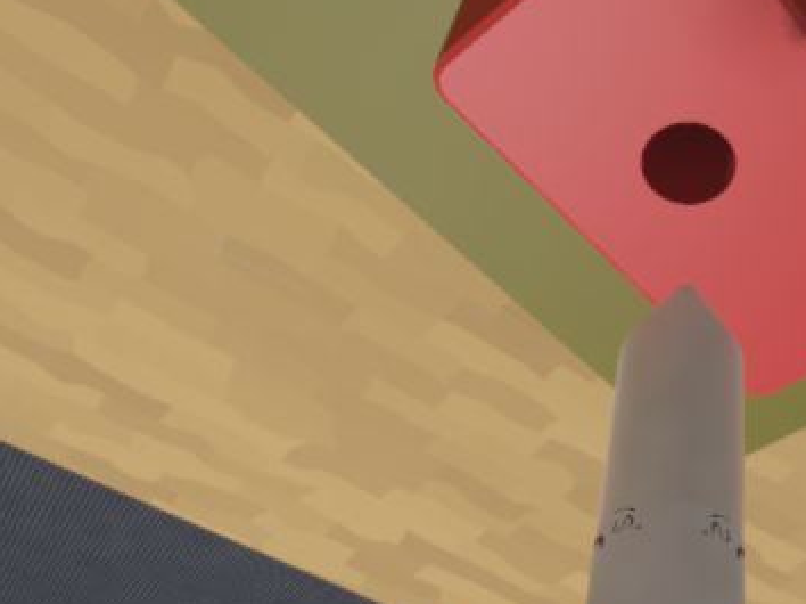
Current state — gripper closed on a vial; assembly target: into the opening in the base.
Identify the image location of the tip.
(685, 295)
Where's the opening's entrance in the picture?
(688, 164)
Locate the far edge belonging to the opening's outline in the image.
(686, 204)
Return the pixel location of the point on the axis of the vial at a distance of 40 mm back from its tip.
(671, 522)
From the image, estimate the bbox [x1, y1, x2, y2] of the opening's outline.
[640, 121, 736, 204]
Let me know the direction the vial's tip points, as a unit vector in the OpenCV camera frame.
[0.06, -0.68, 0.73]
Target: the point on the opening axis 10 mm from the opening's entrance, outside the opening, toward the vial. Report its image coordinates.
(686, 198)
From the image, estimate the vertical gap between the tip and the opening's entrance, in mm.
43 mm
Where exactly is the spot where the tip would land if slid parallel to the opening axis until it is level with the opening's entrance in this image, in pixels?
(694, 127)
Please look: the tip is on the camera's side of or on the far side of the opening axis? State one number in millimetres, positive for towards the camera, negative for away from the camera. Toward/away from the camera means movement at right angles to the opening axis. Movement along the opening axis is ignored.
7
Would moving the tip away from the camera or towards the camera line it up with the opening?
Away
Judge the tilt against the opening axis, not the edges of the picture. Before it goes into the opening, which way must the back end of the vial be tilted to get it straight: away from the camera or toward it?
The back end must be tilted 2° away from the camera.
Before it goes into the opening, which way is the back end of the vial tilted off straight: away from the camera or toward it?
The back end is tilted 2° toward the camera.
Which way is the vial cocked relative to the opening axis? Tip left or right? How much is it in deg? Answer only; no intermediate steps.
0°
